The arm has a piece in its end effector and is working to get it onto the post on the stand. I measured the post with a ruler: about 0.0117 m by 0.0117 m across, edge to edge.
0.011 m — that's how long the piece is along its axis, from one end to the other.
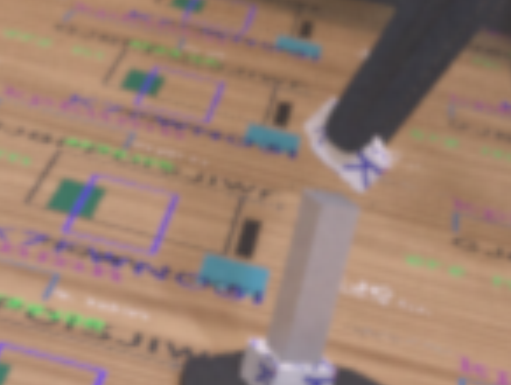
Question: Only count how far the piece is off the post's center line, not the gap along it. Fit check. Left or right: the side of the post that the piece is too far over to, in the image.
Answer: Left
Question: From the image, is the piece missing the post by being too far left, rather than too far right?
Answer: Yes
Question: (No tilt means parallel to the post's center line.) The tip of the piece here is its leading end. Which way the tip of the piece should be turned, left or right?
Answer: It should be turned to the right.
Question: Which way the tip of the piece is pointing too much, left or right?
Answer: It points too much to the left.
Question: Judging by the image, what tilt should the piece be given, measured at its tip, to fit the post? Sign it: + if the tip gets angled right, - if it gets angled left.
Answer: 32°
